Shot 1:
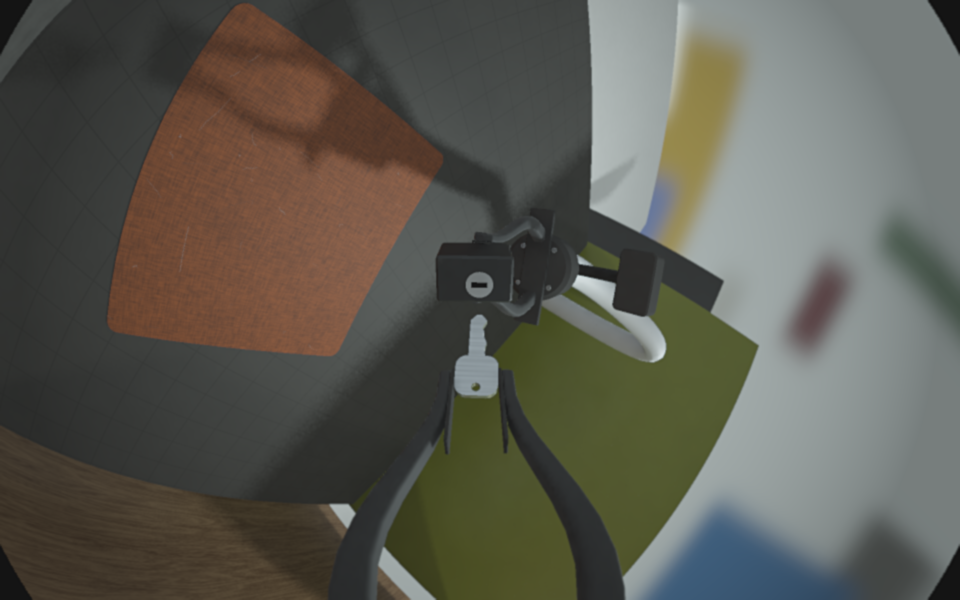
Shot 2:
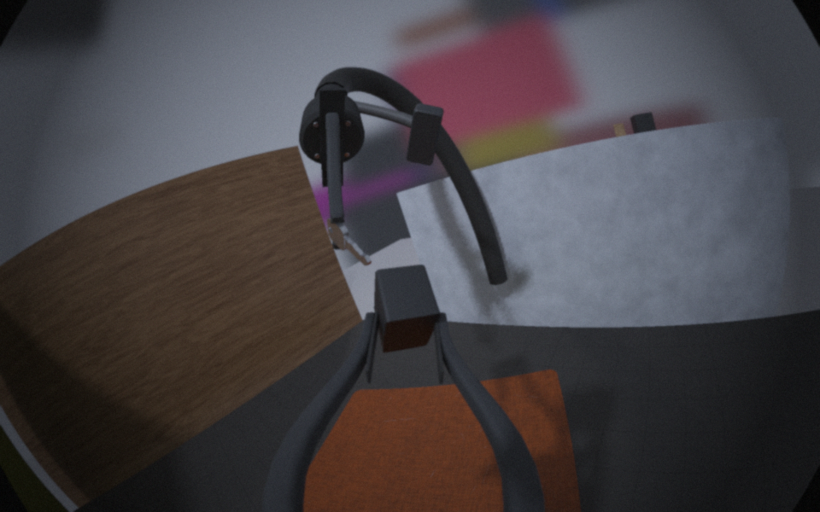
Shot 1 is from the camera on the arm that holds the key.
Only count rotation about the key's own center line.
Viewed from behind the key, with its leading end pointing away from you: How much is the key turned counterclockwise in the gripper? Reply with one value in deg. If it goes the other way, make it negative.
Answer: 1

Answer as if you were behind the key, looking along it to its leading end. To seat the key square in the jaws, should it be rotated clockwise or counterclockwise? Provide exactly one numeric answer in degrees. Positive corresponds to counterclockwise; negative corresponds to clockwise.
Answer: -1
